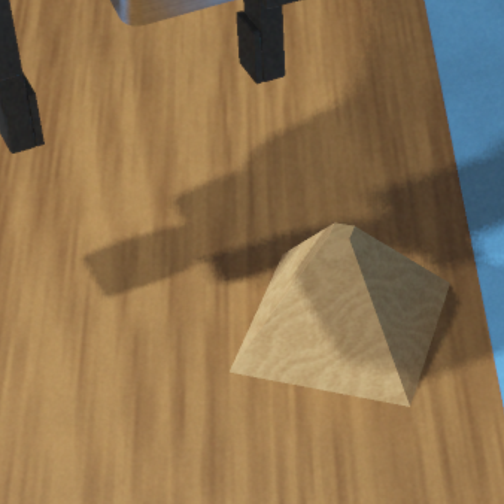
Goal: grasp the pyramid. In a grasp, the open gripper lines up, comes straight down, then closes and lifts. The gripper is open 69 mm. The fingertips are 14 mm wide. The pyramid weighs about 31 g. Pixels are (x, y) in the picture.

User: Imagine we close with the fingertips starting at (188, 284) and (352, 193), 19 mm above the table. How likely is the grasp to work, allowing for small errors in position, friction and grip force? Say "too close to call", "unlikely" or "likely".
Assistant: unlikely
